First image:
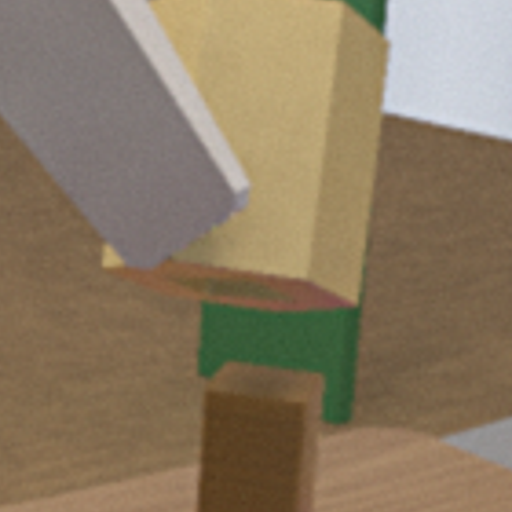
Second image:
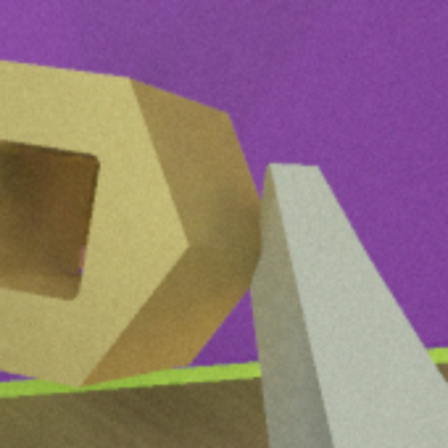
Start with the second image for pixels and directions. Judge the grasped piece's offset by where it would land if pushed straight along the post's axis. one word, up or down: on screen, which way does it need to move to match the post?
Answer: up
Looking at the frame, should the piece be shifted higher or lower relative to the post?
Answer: Higher
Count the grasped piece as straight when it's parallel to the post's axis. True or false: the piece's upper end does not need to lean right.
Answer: false
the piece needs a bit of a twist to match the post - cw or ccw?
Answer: ccw
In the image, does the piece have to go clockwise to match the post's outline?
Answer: No.
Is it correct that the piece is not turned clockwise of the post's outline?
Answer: No
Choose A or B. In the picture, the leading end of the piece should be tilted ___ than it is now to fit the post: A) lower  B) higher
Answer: A
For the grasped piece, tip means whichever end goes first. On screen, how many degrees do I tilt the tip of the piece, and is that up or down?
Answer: 3°, down
